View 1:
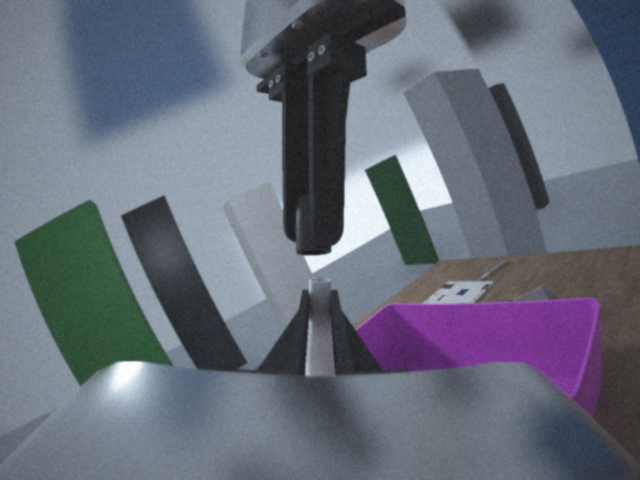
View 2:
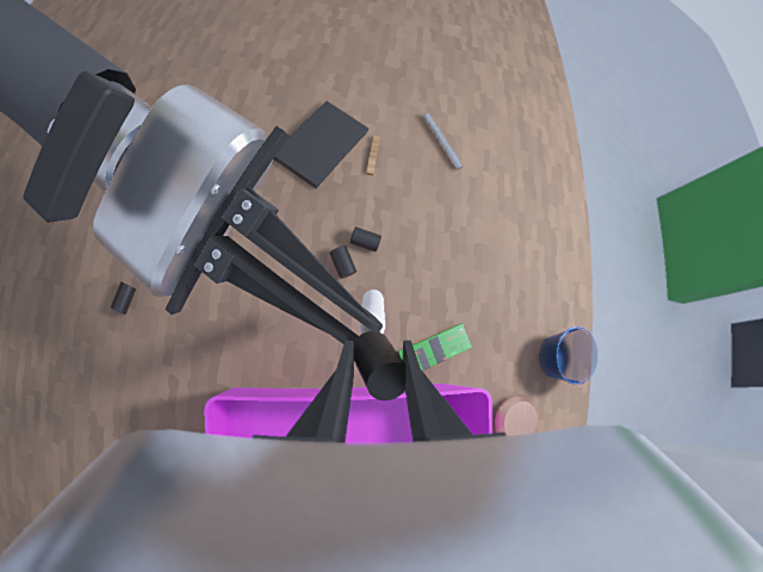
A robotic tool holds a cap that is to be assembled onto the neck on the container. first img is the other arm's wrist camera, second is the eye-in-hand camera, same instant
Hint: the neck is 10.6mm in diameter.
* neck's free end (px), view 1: [320, 279]
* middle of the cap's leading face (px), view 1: [314, 252]
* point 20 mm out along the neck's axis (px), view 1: [320, 238]
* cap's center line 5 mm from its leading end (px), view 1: [313, 242]
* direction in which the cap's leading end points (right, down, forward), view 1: [0.03, 0.97, -0.24]
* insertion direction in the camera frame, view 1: [0.00, 1.00, 0.09]
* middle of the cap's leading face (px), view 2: [370, 348]
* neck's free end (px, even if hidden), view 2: [370, 345]
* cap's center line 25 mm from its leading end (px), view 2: [388, 380]
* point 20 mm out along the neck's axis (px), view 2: [370, 361]
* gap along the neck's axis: 13.6 mm
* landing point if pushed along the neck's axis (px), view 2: [370, 338]
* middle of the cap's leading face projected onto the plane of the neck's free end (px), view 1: [314, 280]

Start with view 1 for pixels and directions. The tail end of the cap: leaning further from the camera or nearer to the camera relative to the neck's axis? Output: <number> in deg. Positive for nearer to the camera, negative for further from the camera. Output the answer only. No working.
-19.1

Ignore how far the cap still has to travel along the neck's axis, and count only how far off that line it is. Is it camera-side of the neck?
Yes.

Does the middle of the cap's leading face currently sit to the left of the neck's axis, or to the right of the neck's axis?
left

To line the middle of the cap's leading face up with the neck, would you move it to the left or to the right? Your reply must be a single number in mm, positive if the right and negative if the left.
2.9

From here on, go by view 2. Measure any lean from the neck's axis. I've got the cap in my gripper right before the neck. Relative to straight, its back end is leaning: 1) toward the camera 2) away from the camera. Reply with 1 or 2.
2

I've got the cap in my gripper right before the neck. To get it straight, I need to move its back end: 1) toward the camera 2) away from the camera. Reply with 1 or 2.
1
